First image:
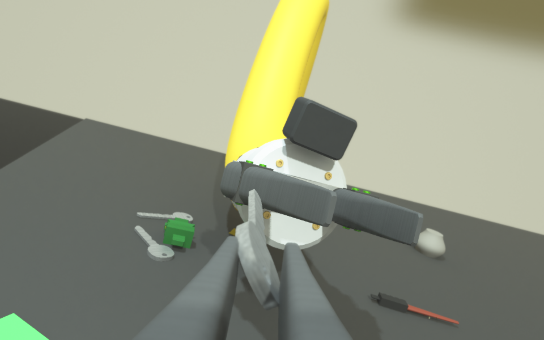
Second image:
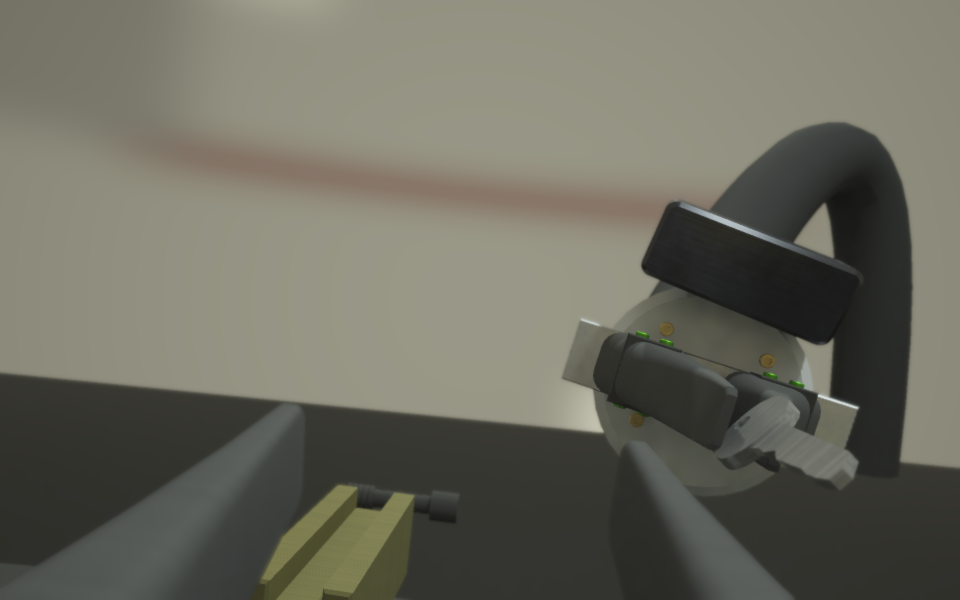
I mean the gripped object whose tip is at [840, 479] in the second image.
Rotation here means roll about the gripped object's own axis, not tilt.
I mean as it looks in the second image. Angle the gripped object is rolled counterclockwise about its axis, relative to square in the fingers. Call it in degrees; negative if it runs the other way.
-29
